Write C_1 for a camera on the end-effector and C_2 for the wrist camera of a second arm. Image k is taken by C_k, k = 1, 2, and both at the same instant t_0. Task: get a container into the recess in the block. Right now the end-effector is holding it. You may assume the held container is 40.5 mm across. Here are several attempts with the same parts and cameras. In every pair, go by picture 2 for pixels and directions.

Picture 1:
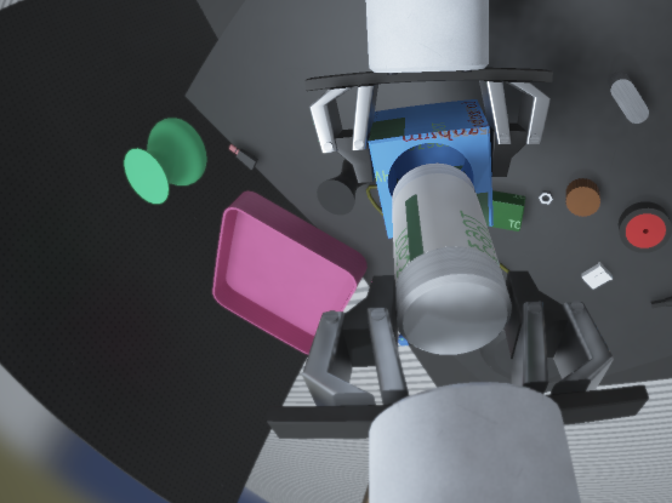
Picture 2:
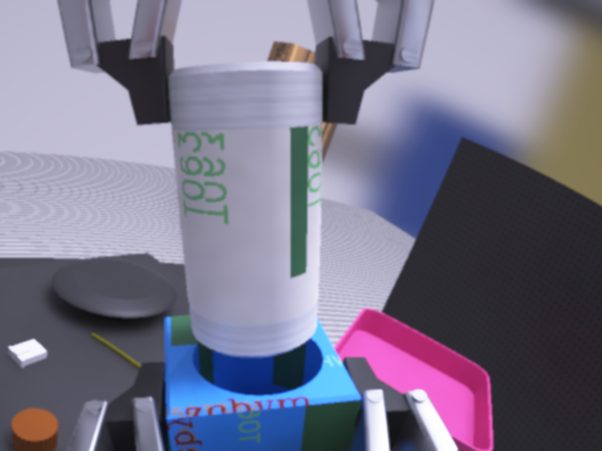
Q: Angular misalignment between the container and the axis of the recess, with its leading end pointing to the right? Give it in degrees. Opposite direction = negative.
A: +2

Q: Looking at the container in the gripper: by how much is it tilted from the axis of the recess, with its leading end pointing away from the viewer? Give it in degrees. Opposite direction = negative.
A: -1
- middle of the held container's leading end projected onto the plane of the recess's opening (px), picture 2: (254, 346)

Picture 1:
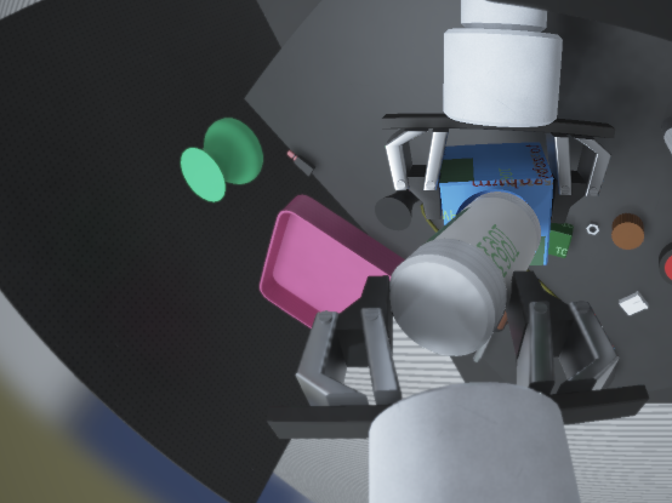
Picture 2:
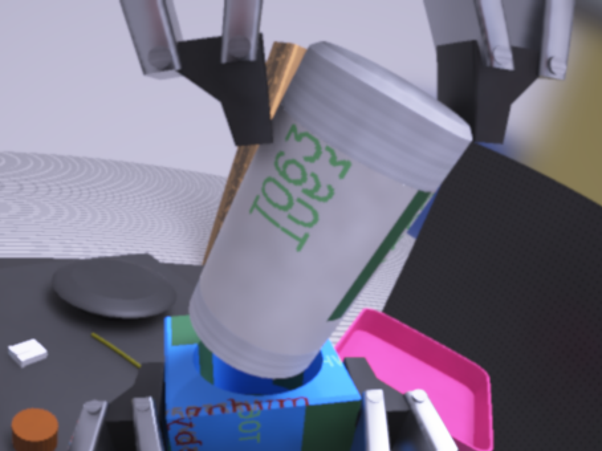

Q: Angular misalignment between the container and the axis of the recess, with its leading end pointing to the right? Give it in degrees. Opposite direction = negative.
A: -22

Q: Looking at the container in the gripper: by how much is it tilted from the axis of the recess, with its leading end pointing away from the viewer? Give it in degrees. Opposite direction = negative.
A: +12
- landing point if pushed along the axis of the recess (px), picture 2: (251, 365)

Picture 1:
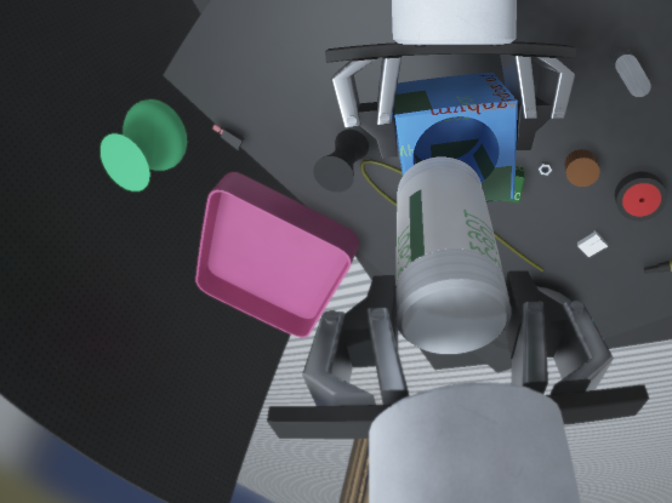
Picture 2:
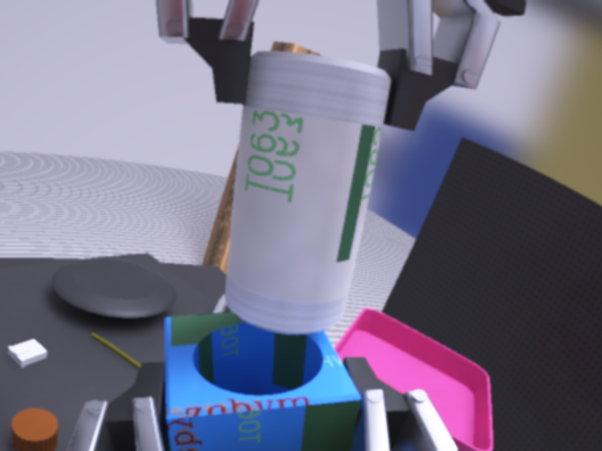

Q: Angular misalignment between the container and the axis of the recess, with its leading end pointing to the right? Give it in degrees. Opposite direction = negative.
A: -5

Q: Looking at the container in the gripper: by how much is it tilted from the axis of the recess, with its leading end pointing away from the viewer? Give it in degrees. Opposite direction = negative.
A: -1
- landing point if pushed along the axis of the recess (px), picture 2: (282, 332)
